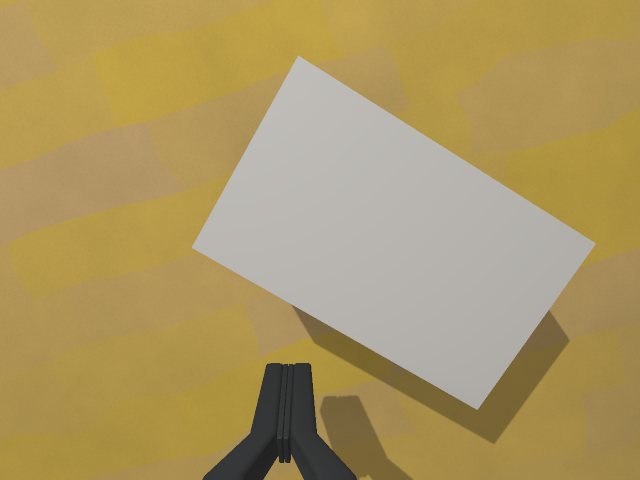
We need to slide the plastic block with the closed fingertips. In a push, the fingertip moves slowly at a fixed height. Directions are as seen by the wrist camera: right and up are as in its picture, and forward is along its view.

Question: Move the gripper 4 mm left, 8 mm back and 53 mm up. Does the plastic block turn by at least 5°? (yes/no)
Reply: yes

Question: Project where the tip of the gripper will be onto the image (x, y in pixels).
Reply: (273, 220)

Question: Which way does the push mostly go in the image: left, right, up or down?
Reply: up

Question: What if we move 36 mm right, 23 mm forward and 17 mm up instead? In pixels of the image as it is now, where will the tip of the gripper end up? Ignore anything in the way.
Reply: (383, 314)

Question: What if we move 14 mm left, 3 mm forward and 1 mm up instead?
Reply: (250, 369)

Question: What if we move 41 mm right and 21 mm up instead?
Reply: (410, 313)

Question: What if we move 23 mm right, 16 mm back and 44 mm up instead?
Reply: (361, 249)

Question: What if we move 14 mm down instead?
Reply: (289, 417)
